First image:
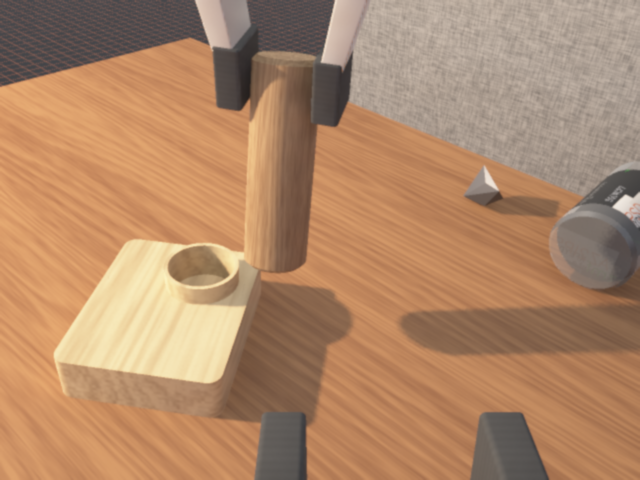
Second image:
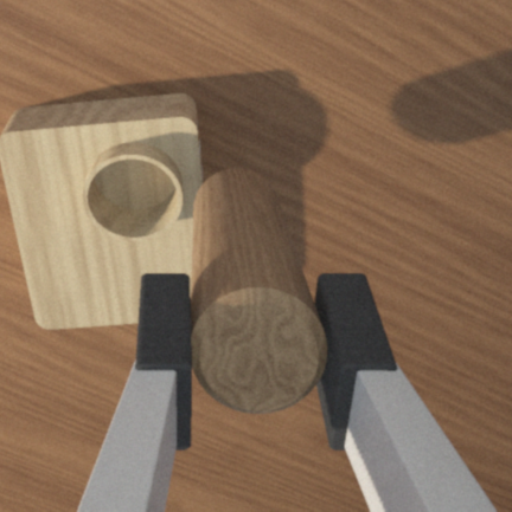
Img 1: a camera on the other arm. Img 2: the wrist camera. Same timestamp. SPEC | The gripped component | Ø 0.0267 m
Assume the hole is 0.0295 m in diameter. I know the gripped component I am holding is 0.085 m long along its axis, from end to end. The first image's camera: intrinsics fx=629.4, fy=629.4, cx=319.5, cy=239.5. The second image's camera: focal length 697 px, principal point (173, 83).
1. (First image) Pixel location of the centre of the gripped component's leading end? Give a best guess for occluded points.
(275, 261)
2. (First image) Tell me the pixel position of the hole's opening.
(201, 265)
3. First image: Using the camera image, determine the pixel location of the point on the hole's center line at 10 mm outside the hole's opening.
(200, 246)
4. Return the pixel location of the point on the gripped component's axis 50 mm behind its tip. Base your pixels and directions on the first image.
(282, 147)
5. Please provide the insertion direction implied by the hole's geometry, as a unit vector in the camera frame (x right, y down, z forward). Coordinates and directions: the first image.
[-0.06, 0.81, 0.58]
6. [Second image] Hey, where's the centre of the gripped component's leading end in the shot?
(236, 207)
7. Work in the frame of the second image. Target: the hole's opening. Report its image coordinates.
(132, 199)
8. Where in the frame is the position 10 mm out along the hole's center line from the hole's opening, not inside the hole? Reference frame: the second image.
(130, 216)
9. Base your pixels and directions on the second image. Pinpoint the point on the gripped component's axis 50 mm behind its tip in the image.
(246, 277)
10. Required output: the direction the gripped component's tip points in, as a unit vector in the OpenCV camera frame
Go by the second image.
[0.04, -0.16, 0.99]
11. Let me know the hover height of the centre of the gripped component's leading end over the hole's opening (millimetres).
8 mm
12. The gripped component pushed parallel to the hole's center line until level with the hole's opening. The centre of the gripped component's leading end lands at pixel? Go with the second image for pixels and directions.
(234, 194)
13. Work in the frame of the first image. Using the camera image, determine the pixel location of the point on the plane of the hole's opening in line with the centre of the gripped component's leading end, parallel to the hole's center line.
(274, 276)
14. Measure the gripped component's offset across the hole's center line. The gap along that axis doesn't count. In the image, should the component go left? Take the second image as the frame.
Yes
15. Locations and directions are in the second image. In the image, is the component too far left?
No
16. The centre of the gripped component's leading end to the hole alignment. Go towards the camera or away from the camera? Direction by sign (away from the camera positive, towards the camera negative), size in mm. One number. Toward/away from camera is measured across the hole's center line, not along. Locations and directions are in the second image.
2
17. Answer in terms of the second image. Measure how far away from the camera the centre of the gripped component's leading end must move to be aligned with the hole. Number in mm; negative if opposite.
2
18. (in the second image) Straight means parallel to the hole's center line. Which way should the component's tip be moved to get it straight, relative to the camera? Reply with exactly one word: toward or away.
toward
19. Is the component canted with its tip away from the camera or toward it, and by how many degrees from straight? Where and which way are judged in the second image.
Tip away from the camera, 13°
